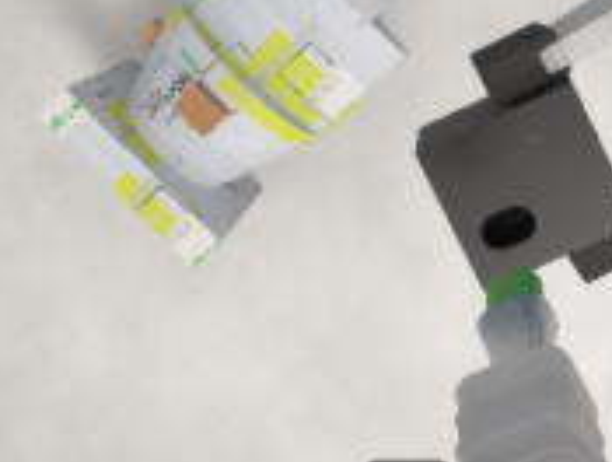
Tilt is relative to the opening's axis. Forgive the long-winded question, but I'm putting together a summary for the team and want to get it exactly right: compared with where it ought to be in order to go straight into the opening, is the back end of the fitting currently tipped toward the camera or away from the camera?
Away
